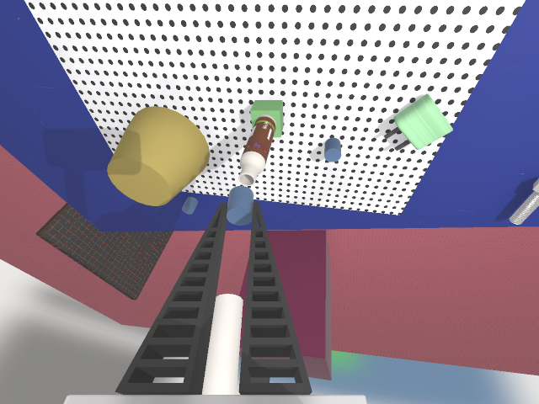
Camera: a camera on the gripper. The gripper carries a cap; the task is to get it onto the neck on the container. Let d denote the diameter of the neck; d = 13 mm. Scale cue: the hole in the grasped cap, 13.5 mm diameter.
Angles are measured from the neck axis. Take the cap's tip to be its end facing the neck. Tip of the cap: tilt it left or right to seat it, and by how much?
Right by 9.9°
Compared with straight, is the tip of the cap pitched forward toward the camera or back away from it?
The tip is pitched back away from the camera.
